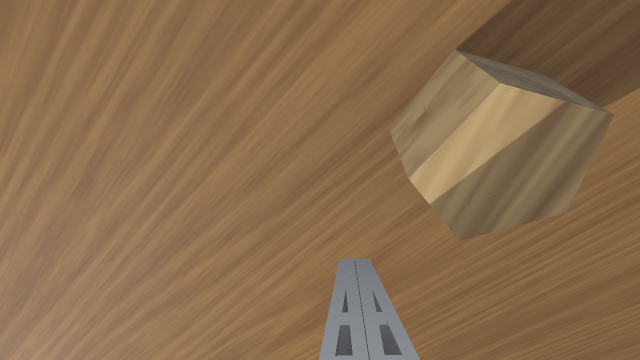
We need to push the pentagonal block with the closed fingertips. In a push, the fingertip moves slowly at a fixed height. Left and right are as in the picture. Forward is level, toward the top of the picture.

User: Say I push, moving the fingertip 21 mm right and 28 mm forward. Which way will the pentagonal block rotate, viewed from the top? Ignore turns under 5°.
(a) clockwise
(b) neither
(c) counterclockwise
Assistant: b

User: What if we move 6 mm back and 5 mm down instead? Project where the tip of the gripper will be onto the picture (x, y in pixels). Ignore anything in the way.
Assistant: (350, 276)
